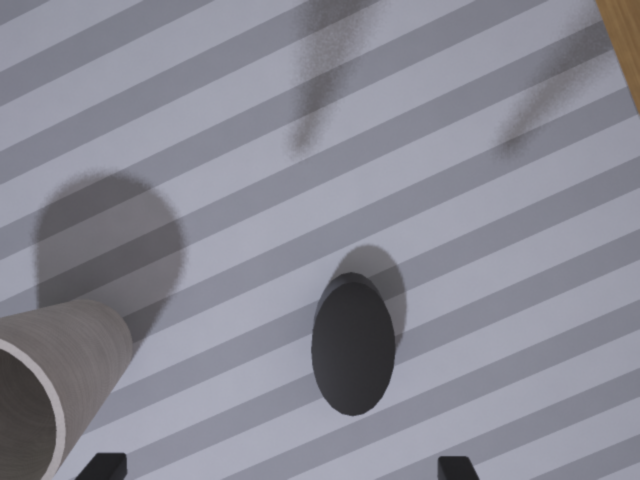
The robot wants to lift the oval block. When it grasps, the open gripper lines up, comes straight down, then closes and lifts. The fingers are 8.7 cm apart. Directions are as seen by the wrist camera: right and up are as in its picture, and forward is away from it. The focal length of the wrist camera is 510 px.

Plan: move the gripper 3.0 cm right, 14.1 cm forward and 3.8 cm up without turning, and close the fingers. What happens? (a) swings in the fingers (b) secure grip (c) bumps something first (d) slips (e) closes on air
d

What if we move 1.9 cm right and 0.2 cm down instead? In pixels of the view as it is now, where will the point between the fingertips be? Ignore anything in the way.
[349, 473]

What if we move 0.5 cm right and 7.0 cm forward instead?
[306, 391]

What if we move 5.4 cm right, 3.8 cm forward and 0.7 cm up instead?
[442, 398]
